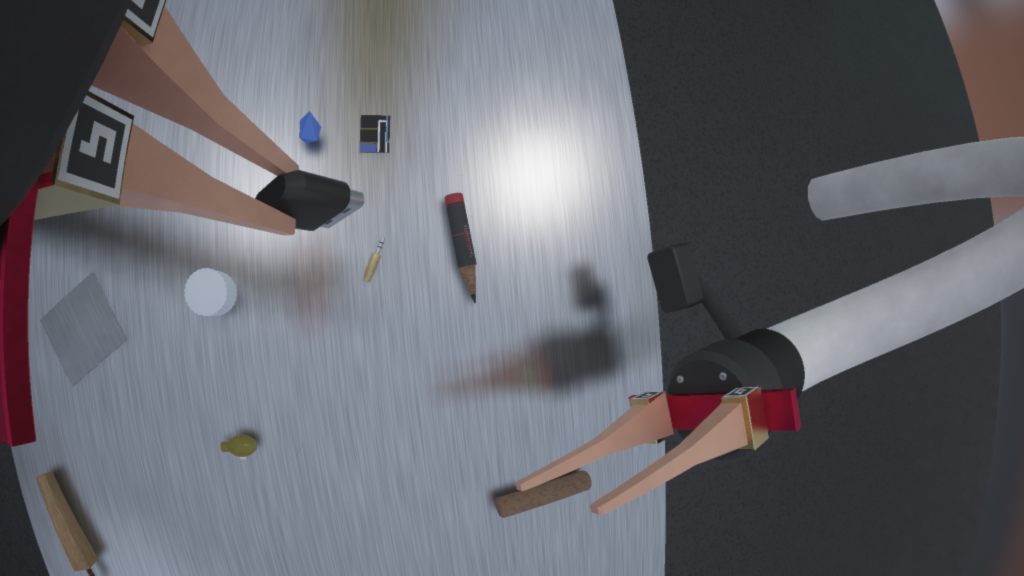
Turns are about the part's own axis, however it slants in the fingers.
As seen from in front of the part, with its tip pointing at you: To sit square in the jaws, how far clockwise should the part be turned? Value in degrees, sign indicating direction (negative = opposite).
-18
